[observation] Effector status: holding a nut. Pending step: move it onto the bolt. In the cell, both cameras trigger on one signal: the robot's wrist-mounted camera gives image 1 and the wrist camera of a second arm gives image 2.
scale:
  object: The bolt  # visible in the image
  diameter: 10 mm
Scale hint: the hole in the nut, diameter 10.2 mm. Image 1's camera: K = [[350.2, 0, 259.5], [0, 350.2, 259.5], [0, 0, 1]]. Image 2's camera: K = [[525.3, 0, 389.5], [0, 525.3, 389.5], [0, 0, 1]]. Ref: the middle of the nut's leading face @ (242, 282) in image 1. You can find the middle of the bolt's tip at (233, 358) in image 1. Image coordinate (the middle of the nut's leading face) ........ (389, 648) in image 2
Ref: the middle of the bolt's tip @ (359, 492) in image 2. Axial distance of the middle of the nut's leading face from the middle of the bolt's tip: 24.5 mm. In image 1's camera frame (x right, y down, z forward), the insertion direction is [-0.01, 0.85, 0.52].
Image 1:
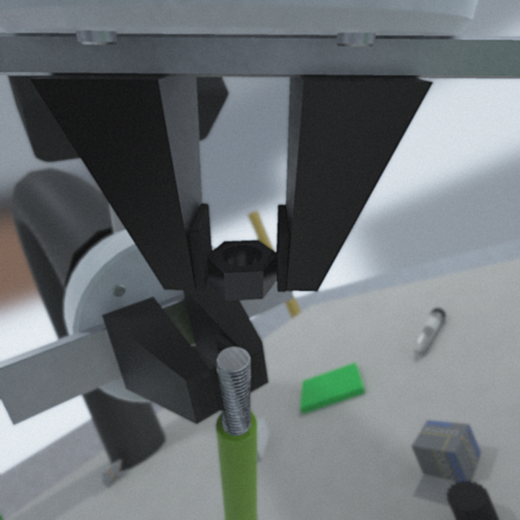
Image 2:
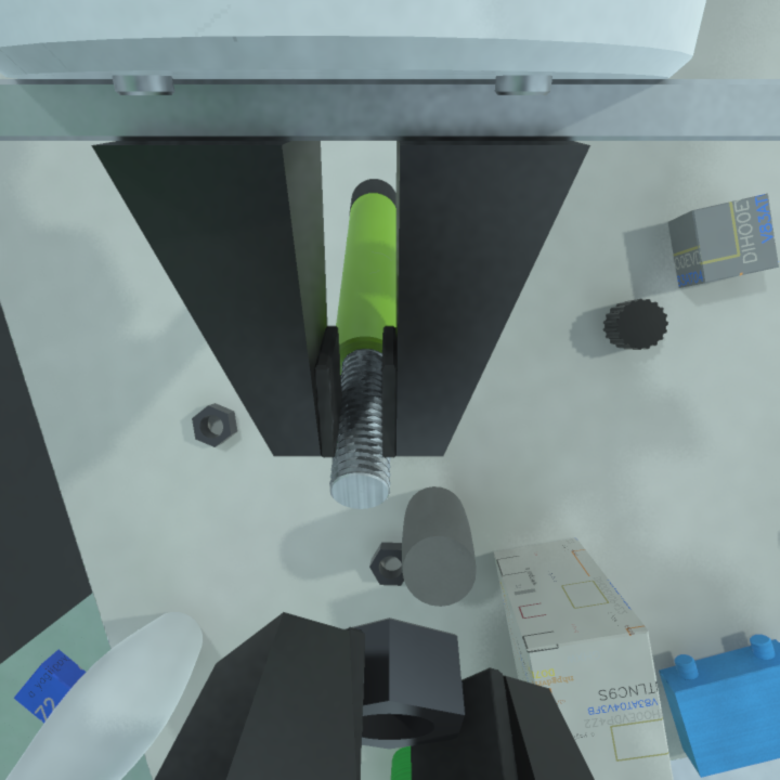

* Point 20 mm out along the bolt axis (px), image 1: (230, 304)
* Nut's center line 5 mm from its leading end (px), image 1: (242, 266)
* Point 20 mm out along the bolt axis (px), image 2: (353, 617)
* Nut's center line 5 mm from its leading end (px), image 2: (389, 693)
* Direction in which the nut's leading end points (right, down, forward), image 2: [0.00, -0.68, 0.73]
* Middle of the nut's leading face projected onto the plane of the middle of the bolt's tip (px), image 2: (389, 487)
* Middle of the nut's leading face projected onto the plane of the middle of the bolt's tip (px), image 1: (244, 348)
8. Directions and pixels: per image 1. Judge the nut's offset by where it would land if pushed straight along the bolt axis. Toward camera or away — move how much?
3.7 mm toward the camera.
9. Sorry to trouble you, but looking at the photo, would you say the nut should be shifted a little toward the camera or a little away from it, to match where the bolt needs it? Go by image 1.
toward
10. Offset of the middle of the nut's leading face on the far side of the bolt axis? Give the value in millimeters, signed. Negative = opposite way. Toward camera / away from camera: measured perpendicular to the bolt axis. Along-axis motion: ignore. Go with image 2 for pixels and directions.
-1.6
